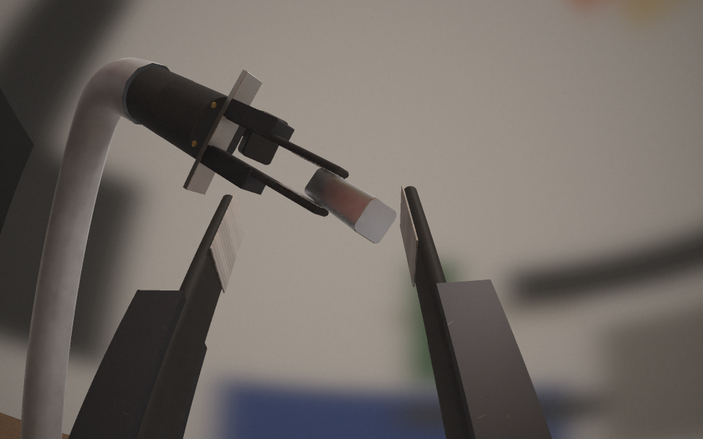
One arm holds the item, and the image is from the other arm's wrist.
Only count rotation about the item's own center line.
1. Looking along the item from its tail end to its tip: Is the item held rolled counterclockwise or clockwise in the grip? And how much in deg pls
6.7° counterclockwise
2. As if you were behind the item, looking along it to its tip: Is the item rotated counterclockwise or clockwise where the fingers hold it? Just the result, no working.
counterclockwise
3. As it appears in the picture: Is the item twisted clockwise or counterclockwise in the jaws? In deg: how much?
6.7° clockwise
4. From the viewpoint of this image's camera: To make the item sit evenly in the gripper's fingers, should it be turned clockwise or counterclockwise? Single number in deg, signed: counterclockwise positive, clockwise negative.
6.7
